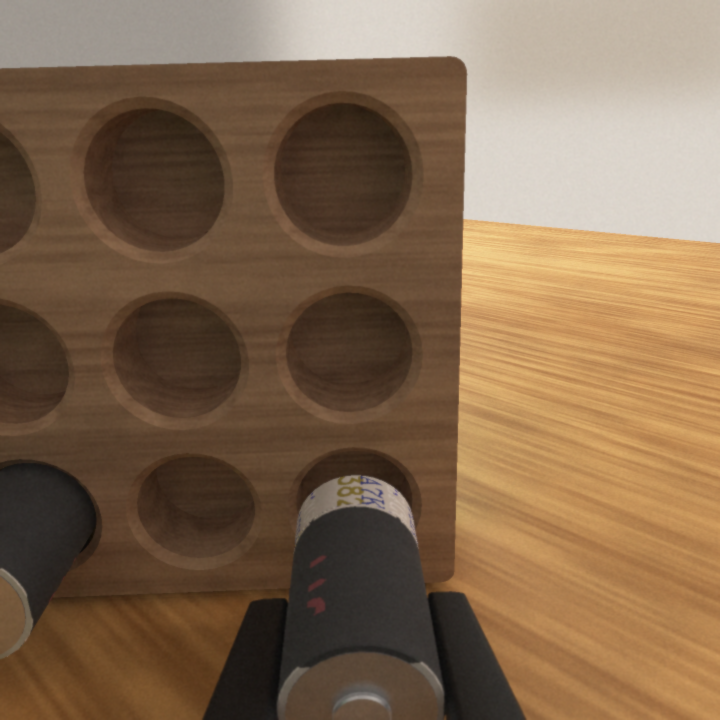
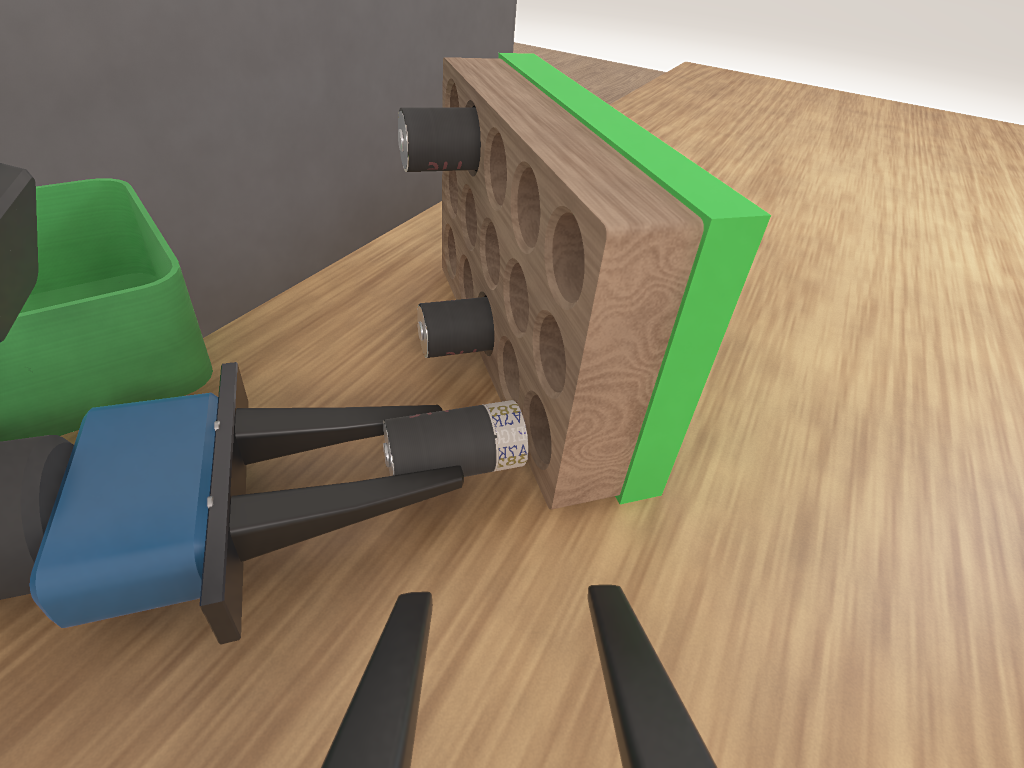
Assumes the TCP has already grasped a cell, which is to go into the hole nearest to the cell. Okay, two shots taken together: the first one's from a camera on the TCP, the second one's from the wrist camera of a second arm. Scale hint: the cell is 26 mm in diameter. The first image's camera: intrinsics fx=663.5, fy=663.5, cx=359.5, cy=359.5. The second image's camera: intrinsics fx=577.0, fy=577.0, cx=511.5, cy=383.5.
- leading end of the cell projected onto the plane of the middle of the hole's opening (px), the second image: (536, 429)
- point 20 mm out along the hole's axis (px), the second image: (487, 438)
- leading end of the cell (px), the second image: (517, 432)

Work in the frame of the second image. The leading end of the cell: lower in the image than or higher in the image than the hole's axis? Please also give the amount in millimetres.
higher, 0.2 mm
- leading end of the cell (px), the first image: (355, 525)
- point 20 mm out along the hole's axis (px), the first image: (356, 560)
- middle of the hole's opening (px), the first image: (354, 507)
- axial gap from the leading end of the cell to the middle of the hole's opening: 7.8 mm
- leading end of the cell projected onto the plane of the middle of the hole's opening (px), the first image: (354, 506)
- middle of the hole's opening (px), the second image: (536, 430)
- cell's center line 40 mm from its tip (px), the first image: (359, 662)

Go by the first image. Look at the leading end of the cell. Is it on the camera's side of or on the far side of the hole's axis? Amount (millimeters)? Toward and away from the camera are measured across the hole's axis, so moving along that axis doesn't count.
camera's side, 0.3 mm
